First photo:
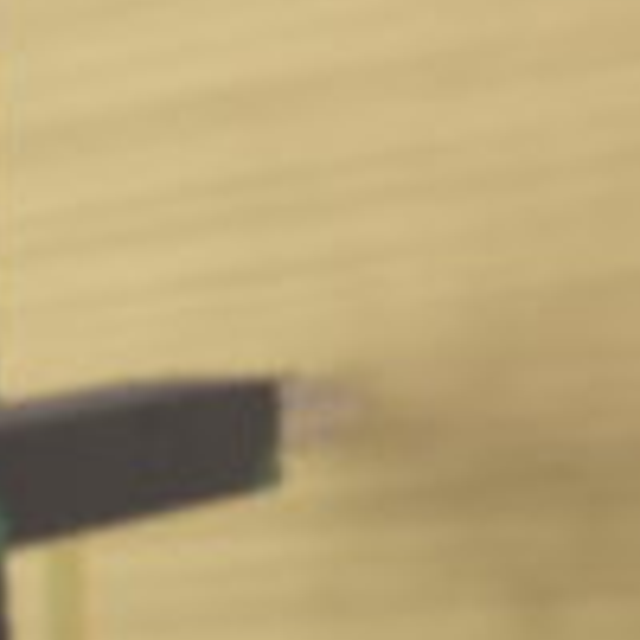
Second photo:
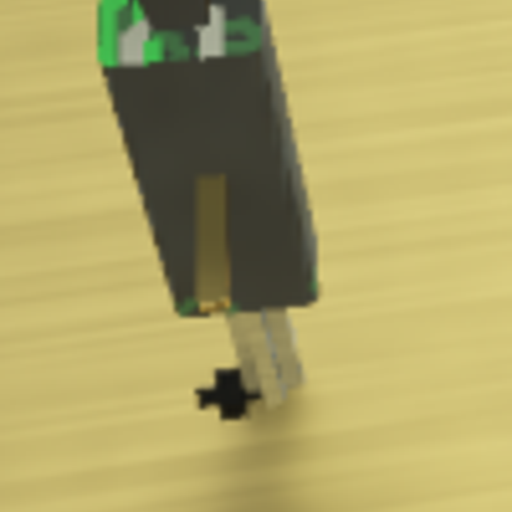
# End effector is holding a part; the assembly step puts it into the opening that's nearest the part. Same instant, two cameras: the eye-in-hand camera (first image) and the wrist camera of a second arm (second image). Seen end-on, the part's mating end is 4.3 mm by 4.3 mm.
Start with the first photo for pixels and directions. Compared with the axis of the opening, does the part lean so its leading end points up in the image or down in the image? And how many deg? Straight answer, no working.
9 degrees up
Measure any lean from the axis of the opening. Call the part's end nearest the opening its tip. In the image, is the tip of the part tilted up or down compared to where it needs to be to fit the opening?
up
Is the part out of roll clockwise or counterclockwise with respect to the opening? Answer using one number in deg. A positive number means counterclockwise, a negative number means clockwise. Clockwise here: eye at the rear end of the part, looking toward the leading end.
-7
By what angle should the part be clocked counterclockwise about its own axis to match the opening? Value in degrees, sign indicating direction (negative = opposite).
7
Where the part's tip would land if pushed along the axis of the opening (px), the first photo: [333, 408]
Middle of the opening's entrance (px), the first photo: [285, 414]
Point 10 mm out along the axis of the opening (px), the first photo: [208, 406]
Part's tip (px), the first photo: [330, 407]
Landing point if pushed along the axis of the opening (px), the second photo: [275, 387]
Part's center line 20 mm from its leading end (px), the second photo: [234, 226]
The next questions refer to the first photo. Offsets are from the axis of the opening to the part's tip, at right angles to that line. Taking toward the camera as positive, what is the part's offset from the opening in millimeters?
3 mm
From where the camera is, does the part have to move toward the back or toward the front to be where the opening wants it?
back
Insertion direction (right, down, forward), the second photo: [-0.04, 0.69, 0.72]
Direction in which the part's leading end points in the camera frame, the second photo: [0.01, 0.57, 0.82]
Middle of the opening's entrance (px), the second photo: [231, 393]
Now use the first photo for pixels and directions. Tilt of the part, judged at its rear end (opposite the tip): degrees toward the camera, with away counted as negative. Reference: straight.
-3°
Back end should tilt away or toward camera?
toward
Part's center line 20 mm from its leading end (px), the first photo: [154, 443]
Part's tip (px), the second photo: [275, 382]
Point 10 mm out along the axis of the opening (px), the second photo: [218, 302]
